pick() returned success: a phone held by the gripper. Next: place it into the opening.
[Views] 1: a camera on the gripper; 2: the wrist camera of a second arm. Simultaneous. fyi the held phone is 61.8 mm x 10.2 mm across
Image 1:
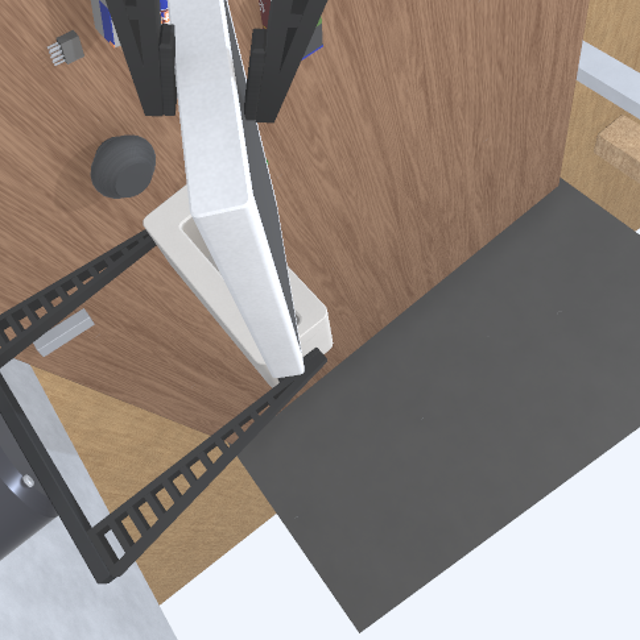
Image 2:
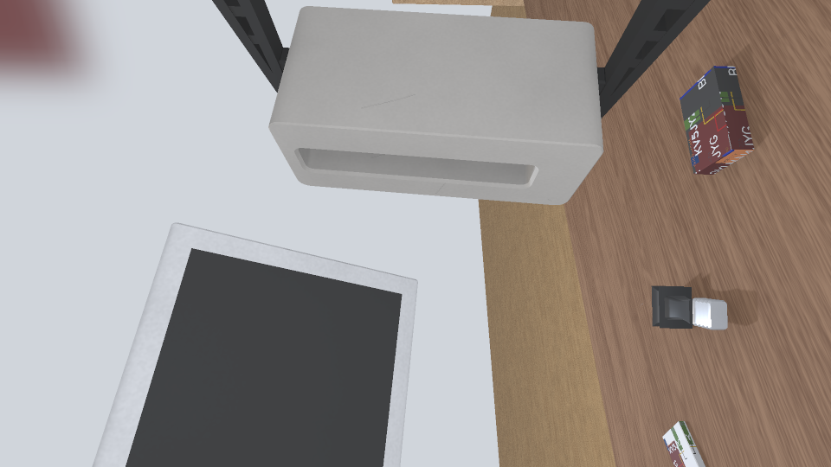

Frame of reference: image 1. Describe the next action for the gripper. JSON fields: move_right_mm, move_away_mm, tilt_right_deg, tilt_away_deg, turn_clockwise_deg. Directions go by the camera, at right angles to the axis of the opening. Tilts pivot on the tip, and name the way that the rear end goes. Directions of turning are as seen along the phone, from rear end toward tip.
{"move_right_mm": -9.9, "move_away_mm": 23.6, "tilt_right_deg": -1, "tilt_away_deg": 0, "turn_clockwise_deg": -30}
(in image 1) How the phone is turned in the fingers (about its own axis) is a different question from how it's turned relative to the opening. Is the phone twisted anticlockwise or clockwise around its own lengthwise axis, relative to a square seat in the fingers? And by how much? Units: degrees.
anticlockwise, 10°
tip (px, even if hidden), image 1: (274, 285)
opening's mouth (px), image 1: (236, 270)
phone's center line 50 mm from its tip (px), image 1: (249, 210)
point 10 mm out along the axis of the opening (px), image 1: (231, 259)
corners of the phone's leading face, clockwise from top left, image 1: (248, 207), (275, 201), (303, 373), (273, 377)
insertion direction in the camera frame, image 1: [0.27, 0.33, 0.90]
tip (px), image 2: (306, 258)
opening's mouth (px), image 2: (415, 169)
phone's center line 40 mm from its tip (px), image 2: (272, 429)
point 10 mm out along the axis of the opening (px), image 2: (411, 202)
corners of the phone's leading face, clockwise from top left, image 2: (174, 221), (418, 279), (402, 285), (173, 233)
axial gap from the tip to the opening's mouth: 27 mm
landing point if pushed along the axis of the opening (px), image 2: (324, 166)
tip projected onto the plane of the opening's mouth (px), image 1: (284, 313)
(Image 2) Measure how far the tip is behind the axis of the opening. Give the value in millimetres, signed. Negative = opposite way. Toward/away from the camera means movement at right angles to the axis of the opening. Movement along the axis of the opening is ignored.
7
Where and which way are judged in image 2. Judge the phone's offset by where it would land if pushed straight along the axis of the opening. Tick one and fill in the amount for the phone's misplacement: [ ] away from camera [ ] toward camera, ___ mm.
Away from camera, 7 mm
